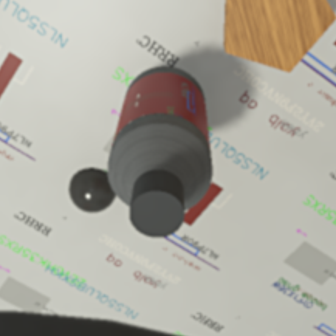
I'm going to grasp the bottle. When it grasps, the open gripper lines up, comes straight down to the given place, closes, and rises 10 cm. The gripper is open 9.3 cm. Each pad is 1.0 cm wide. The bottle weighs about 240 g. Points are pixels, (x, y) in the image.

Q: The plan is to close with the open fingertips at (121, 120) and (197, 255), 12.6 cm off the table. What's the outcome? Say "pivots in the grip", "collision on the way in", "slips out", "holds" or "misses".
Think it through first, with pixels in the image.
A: Way in: clear.
The fingers overlap it by 2.1 cm from their tips.
Width at the pads: 2.7 cm
Once gripped, the pads press on it head-on.
Weight: about 240 g
Center of mass: (162, 139), 0.2 cm horizontally from the middle of where it's gripped
The pads can hold that.
Answer: holds
